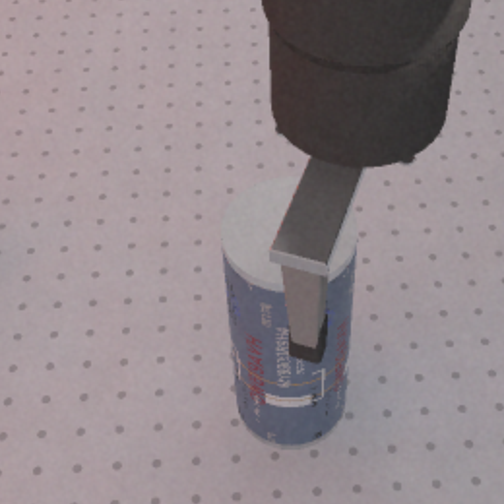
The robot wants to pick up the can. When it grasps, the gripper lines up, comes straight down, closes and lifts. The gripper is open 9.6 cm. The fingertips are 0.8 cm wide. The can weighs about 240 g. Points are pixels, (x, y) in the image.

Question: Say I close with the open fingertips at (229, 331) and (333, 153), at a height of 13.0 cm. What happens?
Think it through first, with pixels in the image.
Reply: Way in: clear.
The fingers overlap it by 0.4 cm from their tips.
Width at the pads: 5.2 cm
Once gripped, the pads press on it head-on.
Weight: about 240 g
Center of mass: (290, 323), 0.1 cm horizontally from the middle of where it's gripped
The pads can hold that.
Answer: It's held firmly, and lifts cleanly.
